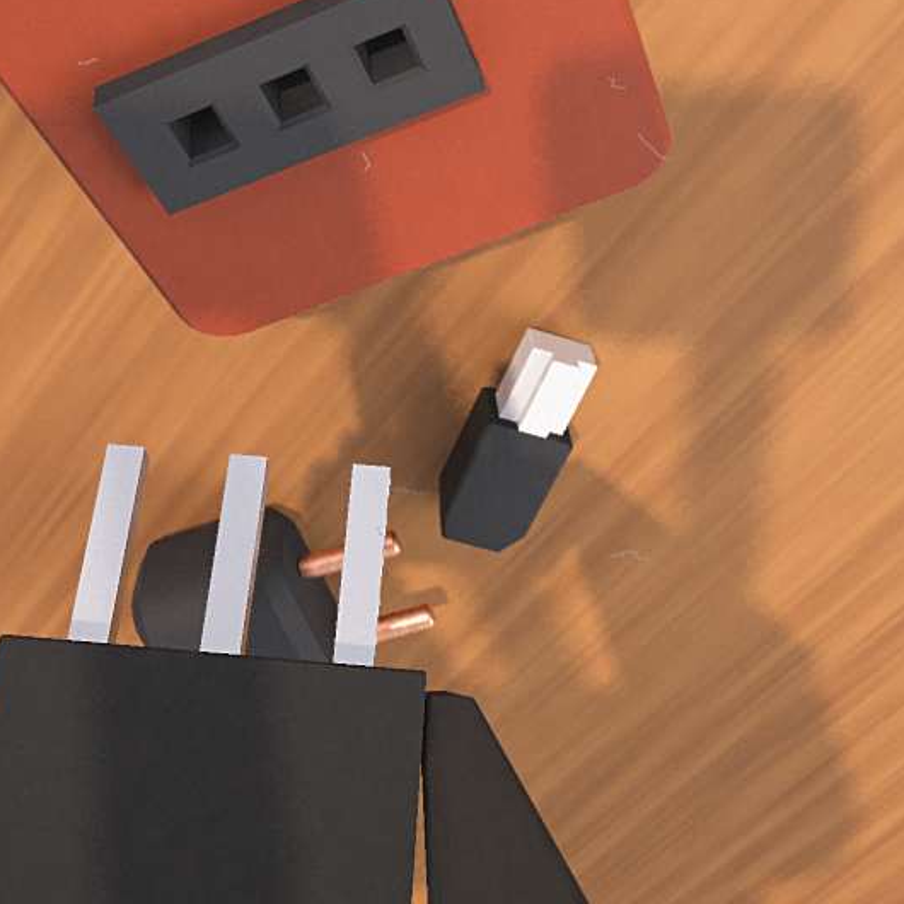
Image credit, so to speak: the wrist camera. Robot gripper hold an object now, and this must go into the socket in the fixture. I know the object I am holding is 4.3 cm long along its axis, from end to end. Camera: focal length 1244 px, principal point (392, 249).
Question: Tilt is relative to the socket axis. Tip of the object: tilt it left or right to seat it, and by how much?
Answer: Left by 10°
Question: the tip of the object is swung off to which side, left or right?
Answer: right
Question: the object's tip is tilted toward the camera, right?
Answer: yes
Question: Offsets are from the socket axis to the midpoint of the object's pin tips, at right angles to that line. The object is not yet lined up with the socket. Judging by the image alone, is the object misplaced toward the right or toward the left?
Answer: Toward the left
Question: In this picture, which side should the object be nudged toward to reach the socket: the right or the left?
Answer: It should be nudged toward the right.
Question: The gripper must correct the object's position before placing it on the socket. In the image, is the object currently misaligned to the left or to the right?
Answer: To the left
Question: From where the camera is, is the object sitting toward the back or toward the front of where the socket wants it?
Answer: back
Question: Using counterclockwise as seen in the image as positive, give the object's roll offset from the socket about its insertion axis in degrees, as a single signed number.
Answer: -23
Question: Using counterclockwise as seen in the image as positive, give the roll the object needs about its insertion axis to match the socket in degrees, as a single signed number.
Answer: 23
